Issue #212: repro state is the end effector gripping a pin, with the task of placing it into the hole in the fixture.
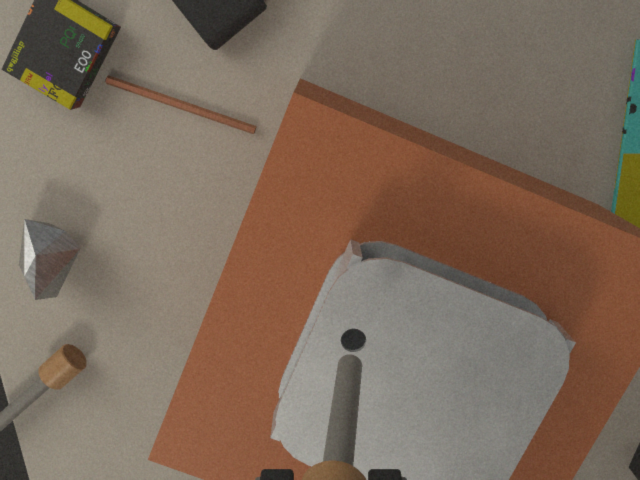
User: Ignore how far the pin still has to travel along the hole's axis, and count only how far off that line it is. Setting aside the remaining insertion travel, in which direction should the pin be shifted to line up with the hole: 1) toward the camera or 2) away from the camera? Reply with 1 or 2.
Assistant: 2
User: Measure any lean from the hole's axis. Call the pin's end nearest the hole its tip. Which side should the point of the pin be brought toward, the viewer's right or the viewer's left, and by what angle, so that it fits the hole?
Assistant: The viewer's left, 7°
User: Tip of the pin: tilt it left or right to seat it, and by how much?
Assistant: Left by 7°
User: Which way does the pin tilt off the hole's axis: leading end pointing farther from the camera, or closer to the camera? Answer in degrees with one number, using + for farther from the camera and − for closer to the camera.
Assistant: -3
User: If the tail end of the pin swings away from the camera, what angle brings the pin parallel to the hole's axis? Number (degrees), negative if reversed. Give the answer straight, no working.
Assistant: -3
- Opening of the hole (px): (353, 340)
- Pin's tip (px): (350, 365)
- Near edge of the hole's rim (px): (352, 328)
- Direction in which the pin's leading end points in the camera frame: [0.11, -0.34, 0.94]
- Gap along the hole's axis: 19 mm
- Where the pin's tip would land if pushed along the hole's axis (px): (347, 335)
